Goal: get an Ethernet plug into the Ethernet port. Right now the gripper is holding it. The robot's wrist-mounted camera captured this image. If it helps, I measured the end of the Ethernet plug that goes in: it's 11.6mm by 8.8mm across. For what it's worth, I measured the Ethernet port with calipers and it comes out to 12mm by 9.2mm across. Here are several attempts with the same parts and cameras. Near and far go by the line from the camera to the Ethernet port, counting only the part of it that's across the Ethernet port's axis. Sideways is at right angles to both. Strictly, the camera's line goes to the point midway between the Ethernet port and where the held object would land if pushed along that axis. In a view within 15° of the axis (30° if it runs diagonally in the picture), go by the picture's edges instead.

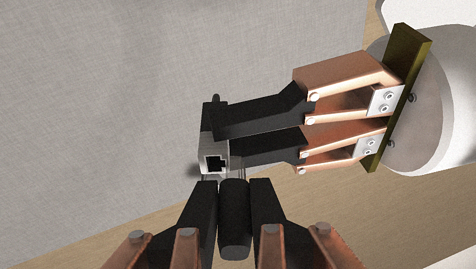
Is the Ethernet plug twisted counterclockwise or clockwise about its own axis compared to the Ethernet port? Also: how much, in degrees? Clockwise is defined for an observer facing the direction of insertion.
Clockwise, 9.7 deg
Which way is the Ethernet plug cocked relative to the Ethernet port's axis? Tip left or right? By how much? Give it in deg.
Left, 0.1 deg
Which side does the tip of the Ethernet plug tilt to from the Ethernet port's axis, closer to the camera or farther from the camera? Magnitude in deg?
0.0 deg
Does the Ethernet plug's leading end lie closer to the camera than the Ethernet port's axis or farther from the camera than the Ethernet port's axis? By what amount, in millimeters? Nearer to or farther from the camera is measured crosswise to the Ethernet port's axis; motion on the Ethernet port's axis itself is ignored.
Closer, 1.3 mm
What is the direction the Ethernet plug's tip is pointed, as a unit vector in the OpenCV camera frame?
[-0.03, -0.70, 0.72]

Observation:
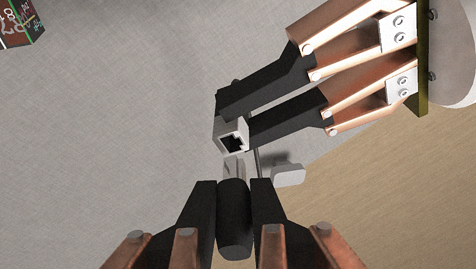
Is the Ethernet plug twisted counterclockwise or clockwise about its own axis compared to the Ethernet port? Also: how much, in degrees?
Clockwise, 5.7 deg
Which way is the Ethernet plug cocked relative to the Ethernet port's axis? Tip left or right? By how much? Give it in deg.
Left, 2.0 deg
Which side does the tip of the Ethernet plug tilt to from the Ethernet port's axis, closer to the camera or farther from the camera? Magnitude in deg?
Farther, 0.7 deg
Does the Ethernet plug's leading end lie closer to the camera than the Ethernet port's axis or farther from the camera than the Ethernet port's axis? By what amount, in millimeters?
Farther, 3.6 mm
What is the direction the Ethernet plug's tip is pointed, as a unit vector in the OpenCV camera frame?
[-0.02, -0.70, 0.72]

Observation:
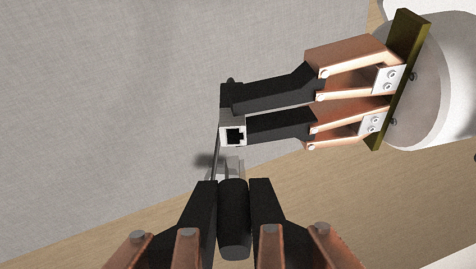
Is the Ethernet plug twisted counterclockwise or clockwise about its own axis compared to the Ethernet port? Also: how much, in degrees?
Counterclockwise, 5.2 deg
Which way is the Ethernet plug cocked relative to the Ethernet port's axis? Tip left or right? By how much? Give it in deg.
Right, 0.1 deg
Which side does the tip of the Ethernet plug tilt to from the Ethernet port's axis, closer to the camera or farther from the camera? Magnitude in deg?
Closer, 0.1 deg
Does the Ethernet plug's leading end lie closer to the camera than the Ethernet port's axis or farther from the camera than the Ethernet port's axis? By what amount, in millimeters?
Closer, 1.5 mm
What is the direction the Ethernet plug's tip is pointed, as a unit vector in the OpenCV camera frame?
[-0.02, -0.70, 0.71]

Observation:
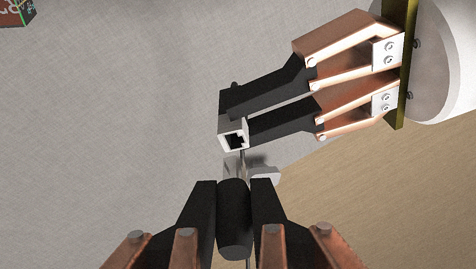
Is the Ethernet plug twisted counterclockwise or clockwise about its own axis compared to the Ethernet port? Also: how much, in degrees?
Counterclockwise, 1.9 deg
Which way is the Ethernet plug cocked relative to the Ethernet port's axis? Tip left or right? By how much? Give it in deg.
Left, 0.6 deg
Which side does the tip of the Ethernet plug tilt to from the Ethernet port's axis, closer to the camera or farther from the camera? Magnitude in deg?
Farther, 0.1 deg
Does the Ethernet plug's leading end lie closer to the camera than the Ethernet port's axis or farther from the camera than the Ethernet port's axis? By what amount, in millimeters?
Closer, 4.6 mm
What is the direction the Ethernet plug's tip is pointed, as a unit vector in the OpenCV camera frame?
[-0.02, -0.70, 0.72]

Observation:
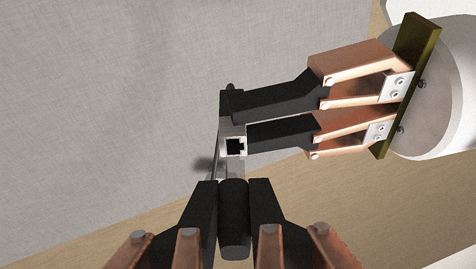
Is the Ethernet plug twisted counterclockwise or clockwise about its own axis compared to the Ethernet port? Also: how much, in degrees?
0.0 deg
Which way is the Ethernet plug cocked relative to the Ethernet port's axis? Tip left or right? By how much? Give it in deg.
0.0 deg
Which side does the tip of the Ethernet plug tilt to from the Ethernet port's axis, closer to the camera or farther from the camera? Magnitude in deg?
0.0 deg
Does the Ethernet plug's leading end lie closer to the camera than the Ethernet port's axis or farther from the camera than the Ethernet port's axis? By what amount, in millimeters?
0.0 mm
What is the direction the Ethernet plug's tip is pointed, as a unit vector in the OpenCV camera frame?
[-0.02, -0.70, 0.72]

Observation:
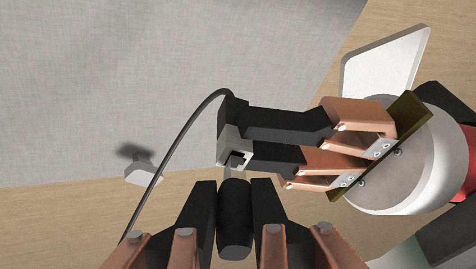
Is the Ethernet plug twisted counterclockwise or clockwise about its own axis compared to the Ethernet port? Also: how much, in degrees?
Counterclockwise, 3.7 deg
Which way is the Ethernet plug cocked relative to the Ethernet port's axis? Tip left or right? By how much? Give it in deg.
Right, 0.3 deg
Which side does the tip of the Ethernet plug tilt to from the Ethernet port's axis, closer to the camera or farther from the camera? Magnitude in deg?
Farther, 0.1 deg
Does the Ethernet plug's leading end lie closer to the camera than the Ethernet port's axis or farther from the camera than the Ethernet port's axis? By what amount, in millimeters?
Farther, 1.4 mm
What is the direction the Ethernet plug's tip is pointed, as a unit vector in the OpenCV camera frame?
[-0.02, -0.70, 0.72]

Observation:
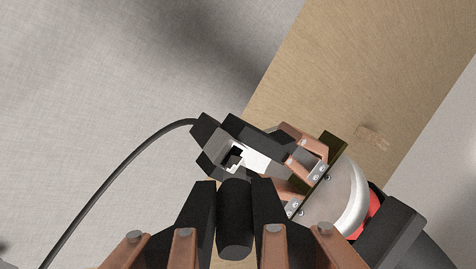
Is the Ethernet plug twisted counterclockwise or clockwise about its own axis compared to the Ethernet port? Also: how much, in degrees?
Counterclockwise, 21.5 deg
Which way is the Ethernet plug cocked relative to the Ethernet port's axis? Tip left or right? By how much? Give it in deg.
Right, 29.8 deg
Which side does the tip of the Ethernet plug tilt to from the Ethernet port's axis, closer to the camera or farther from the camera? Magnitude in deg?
Closer, 3.3 deg
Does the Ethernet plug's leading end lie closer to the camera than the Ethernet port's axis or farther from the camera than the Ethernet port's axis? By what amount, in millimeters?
Farther, 1.0 mm
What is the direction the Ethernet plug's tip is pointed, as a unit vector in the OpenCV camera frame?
[-0.02, -0.70, 0.72]

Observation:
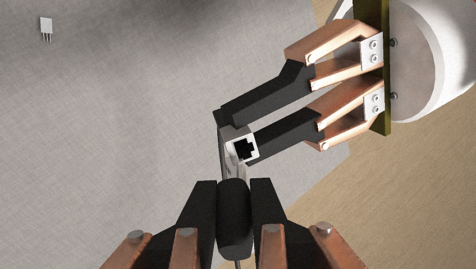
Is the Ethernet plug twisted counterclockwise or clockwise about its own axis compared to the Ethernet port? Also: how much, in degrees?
Counterclockwise, 3.8 deg
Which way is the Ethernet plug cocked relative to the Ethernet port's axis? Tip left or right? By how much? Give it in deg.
Right, 16.8 deg
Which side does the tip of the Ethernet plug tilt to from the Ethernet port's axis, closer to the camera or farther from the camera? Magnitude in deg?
Closer, 12.4 deg
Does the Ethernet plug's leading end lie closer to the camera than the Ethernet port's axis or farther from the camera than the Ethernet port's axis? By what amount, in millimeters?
Farther, 2.7 mm
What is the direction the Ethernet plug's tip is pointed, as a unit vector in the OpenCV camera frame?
[-0.02, -0.70, 0.72]
